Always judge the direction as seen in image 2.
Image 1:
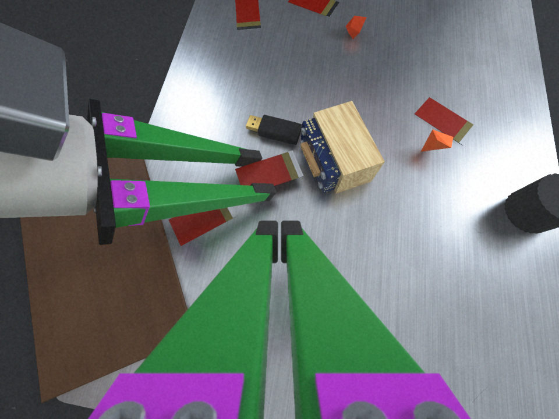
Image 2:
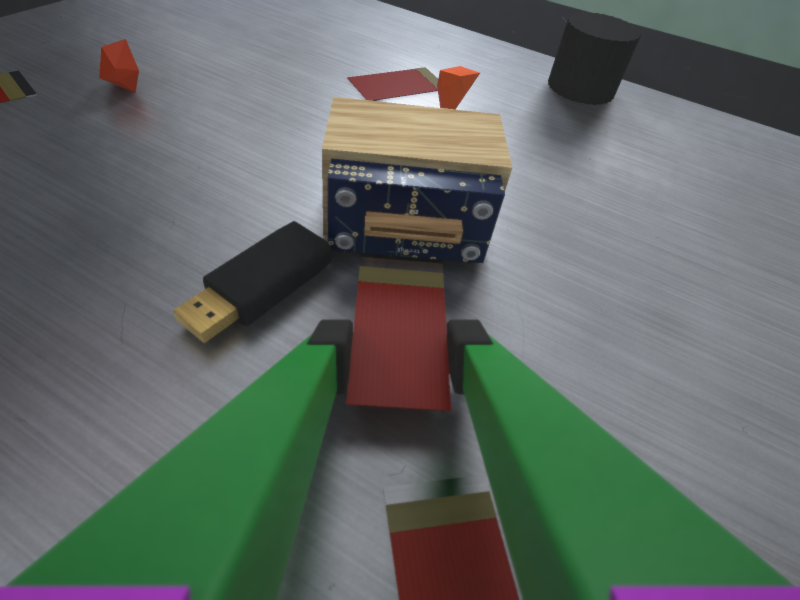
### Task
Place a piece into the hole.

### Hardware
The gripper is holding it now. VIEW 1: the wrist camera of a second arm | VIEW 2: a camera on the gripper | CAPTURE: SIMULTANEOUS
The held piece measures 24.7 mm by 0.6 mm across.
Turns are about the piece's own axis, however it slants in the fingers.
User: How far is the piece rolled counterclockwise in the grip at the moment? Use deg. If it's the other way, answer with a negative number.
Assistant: -6
